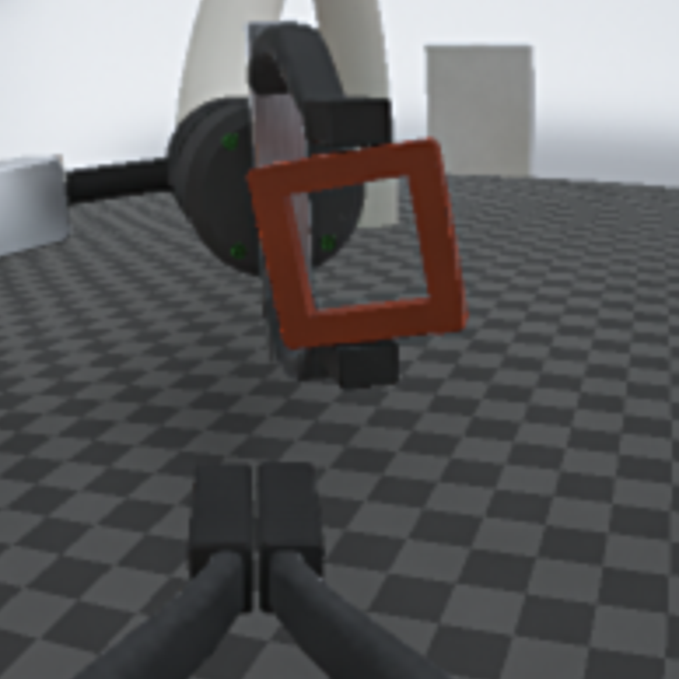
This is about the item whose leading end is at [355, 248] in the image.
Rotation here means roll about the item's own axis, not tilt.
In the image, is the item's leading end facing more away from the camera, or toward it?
Toward
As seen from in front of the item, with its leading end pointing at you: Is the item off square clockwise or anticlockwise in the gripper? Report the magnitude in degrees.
Anticlockwise, 9 deg
